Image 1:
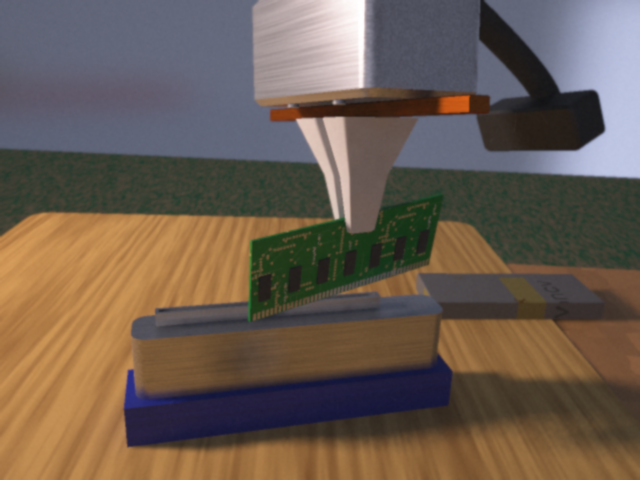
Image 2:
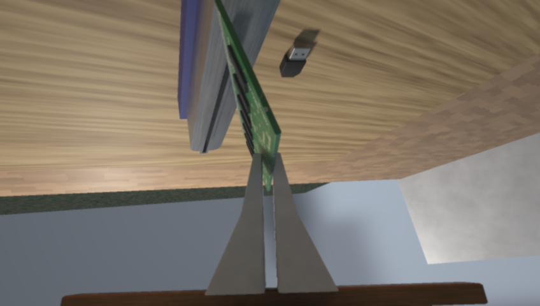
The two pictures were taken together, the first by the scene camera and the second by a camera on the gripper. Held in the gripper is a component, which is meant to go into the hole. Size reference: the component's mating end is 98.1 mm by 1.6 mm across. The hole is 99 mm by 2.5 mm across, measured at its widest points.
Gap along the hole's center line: 5.0 mm
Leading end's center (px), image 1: (346,290)
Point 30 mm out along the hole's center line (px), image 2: (222,171)
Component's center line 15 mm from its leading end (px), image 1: (349,263)

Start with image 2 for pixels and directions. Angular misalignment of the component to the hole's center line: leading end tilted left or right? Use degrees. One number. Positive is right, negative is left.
-12

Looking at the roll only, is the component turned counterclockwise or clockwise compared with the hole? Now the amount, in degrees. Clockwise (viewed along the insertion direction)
19 degrees counterclockwise
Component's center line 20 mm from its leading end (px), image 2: (252,131)

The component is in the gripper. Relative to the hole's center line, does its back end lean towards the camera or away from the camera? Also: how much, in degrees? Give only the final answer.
3 degrees away

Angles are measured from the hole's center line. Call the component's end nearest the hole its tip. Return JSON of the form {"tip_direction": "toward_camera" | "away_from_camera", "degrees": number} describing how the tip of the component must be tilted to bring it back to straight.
{"tip_direction": "away_from_camera", "degrees": 3}
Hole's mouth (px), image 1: (272,302)
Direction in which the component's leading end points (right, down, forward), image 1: [-0.09, 0.85, 0.52]
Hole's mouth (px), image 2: (213,118)

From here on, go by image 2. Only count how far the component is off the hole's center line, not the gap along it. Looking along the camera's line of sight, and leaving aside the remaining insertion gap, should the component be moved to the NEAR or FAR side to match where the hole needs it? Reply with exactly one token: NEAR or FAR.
FAR

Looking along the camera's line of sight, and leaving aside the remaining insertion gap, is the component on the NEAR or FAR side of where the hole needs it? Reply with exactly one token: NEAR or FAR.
NEAR
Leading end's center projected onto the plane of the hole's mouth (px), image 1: (345,300)
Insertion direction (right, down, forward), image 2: [-0.20, -0.93, 0.32]
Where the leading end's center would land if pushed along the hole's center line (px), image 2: (233,81)
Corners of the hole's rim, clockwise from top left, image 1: (162,309), (371,293), (373,295), (162,311)
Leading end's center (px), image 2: (235,90)

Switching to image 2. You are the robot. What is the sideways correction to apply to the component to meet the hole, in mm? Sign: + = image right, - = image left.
-12.3 mm
